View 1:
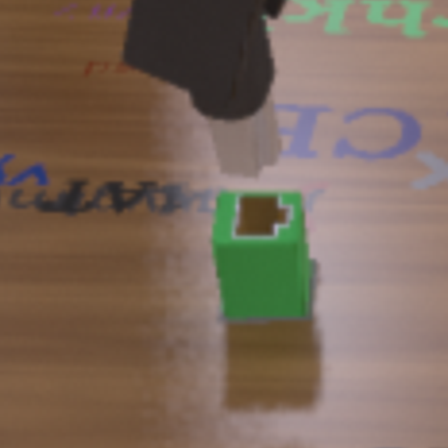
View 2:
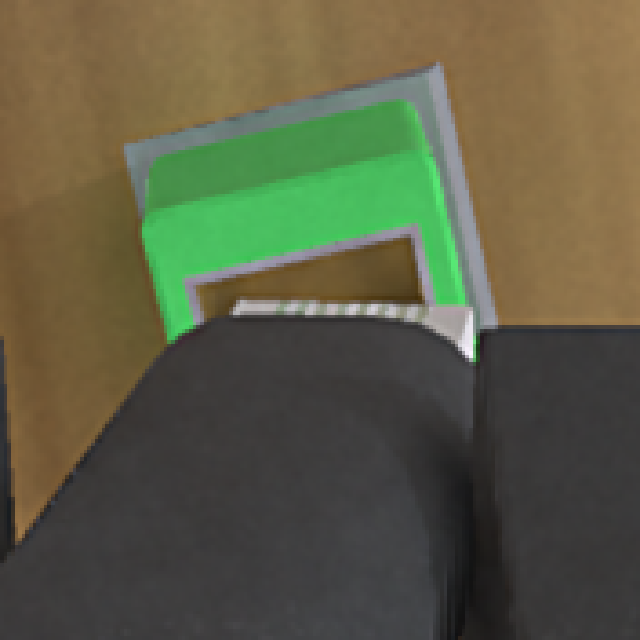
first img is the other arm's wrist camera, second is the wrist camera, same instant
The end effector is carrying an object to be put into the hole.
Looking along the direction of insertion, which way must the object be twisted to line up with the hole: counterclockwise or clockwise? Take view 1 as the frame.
counterclockwise
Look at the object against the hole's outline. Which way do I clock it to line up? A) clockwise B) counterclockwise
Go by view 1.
B
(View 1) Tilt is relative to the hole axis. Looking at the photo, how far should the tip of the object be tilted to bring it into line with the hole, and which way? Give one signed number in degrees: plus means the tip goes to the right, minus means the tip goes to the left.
-3°
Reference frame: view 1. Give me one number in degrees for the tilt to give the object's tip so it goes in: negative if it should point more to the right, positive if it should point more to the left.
+3°
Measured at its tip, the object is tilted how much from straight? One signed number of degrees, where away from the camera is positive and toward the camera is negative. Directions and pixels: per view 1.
+8°
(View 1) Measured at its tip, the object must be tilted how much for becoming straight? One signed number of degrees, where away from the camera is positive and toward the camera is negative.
-8°
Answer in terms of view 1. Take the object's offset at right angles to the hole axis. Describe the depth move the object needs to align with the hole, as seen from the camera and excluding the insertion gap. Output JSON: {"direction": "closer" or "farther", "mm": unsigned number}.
{"direction": "closer", "mm": 1.7}
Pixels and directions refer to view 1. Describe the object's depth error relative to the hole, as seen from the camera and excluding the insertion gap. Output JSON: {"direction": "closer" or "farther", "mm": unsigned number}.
{"direction": "farther", "mm": 1.7}
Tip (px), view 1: (248, 154)
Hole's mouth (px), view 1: (257, 215)
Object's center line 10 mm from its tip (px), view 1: (239, 111)
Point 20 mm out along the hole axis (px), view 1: (243, 122)
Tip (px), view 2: (356, 367)
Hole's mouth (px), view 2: (316, 321)
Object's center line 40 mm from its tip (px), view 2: (232, 624)
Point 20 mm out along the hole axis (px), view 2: (328, 416)
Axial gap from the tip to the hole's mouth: 12.2 mm
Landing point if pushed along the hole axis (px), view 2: (347, 312)
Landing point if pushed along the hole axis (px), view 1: (257, 210)
